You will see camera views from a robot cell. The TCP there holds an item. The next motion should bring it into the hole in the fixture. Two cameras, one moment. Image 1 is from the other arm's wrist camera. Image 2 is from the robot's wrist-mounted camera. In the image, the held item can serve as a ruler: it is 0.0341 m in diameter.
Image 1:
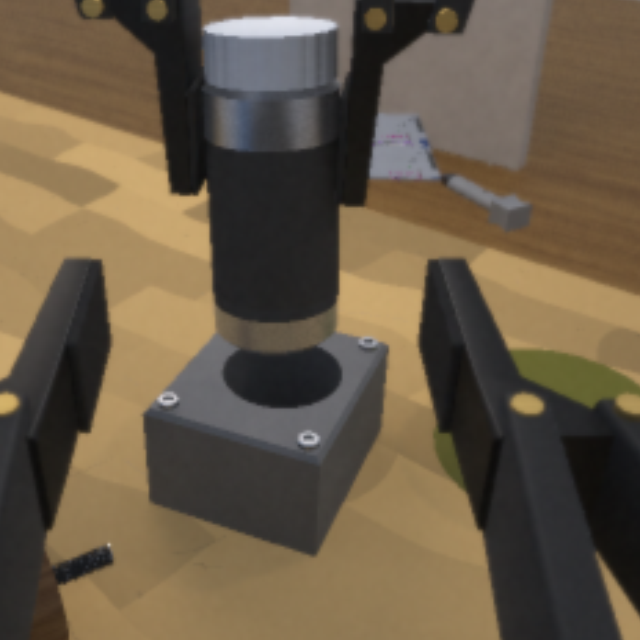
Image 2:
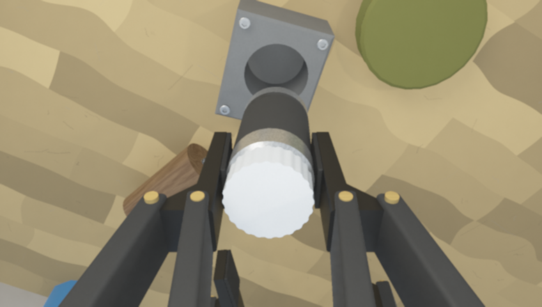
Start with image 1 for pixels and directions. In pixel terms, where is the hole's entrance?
(282, 371)

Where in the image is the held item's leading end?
(276, 328)

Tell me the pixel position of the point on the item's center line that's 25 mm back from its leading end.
(274, 244)

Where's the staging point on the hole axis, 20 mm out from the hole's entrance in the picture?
(283, 316)

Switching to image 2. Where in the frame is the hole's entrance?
(276, 75)

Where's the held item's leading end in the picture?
(276, 116)

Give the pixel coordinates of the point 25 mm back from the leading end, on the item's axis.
(274, 135)

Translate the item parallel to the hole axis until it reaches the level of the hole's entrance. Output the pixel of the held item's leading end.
(275, 97)

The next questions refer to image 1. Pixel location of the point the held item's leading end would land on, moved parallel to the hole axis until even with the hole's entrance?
(275, 398)

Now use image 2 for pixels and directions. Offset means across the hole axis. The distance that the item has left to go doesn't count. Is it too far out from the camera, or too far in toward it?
Too far out from the camera, 14 mm.

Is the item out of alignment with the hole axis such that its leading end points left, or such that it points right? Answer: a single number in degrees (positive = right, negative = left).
2

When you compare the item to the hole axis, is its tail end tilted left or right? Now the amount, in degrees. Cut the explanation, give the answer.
2° left

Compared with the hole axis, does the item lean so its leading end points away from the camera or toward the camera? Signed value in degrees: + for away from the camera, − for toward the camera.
5

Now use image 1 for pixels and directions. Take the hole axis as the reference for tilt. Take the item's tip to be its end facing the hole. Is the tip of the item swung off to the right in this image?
Yes.

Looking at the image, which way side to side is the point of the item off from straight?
Right
